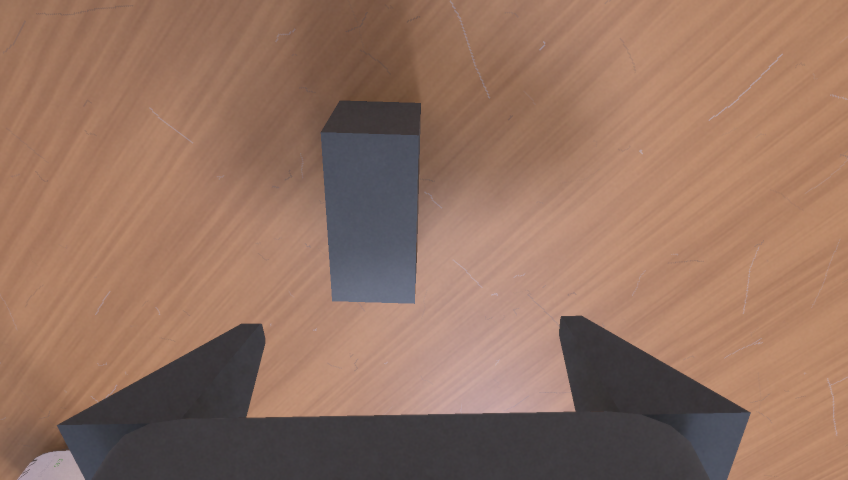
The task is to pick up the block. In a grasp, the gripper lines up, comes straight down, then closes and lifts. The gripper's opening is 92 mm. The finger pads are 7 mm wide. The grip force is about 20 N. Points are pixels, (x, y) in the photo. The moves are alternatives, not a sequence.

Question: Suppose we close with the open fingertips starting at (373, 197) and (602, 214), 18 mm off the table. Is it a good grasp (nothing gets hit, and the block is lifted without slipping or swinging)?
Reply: No.

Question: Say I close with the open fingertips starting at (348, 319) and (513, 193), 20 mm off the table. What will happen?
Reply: It slips out as the fingers close.

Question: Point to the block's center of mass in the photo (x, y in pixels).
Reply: (376, 201)

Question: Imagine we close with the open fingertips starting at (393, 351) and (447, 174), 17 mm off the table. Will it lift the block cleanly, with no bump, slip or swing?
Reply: No.

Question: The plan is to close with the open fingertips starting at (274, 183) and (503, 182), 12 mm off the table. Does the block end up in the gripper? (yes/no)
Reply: yes

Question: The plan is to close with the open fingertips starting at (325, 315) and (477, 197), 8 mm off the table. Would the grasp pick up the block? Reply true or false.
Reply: false

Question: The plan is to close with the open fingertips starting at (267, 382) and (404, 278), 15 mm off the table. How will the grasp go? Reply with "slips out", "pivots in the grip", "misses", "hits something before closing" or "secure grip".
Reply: hits something before closing

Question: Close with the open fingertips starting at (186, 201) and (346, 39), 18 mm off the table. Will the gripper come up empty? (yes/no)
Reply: yes

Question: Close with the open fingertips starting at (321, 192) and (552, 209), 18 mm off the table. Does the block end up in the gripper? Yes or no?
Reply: Yes

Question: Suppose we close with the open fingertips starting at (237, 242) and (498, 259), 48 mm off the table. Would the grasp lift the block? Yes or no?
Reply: No

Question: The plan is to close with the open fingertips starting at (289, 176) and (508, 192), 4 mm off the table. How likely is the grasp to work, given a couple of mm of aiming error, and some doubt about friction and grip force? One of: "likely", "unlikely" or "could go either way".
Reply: likely
